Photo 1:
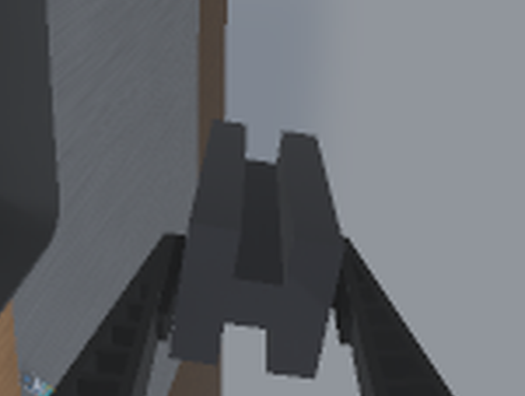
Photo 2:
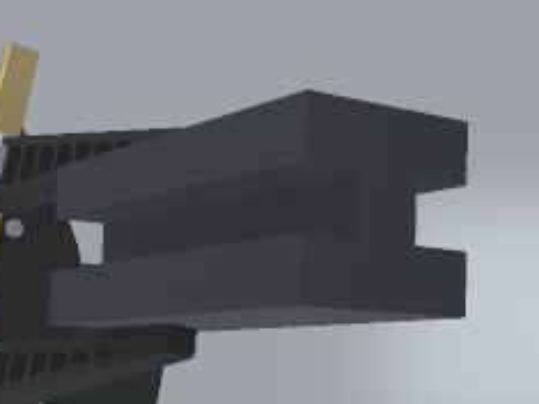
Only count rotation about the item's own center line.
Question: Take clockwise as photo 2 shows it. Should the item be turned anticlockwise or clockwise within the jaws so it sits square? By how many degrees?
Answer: 9° clockwise
